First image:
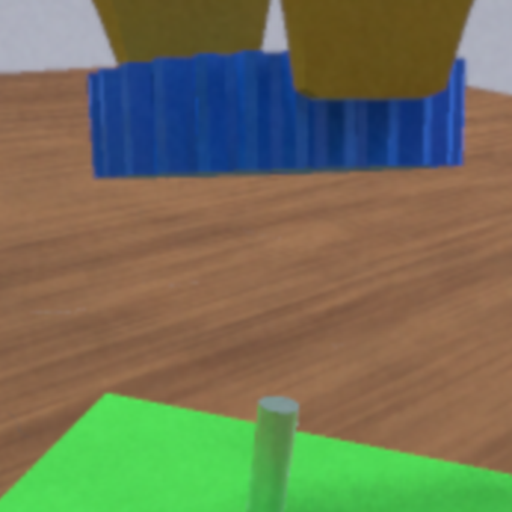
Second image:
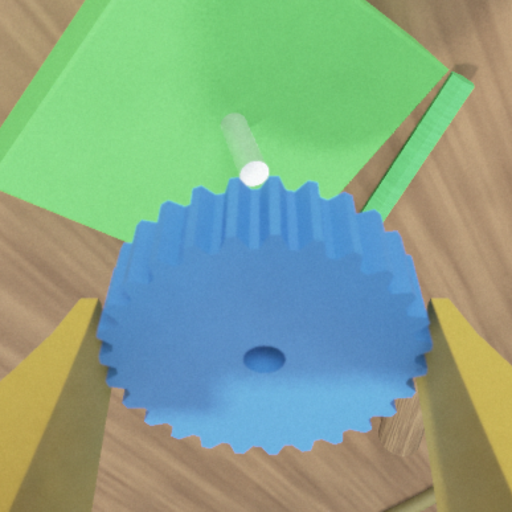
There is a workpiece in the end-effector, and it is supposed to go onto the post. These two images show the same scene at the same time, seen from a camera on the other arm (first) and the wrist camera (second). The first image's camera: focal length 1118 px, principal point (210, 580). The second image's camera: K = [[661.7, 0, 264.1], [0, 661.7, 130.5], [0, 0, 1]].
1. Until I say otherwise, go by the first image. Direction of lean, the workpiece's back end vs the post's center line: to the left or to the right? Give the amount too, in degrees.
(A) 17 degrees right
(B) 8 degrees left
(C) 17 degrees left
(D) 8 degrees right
B

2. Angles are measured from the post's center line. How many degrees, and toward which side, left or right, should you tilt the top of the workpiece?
8 degrees, right

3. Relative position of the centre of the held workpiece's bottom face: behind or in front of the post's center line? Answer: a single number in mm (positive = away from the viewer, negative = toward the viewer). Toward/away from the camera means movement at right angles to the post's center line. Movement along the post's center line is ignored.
4.3

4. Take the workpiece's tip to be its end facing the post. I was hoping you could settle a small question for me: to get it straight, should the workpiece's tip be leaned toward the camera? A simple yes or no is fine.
No

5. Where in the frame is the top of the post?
(279, 404)

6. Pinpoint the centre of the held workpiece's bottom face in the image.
(275, 172)

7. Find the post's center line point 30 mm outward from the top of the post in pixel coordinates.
(308, 188)

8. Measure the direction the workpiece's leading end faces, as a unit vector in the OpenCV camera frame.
[0.03, 0.94, 0.33]

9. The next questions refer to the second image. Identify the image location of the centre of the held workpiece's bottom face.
(264, 296)

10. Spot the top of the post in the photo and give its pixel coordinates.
(254, 173)

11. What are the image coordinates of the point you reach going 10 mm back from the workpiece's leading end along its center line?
(264, 347)

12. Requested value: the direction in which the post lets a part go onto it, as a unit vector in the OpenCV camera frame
[-0.25, -0.51, 0.82]

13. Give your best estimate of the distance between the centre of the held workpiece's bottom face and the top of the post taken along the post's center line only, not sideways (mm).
30.6 mm

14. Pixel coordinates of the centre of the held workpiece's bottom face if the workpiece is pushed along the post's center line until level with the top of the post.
(225, 185)

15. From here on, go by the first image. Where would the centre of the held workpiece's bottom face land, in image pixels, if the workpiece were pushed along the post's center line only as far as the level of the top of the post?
(249, 389)
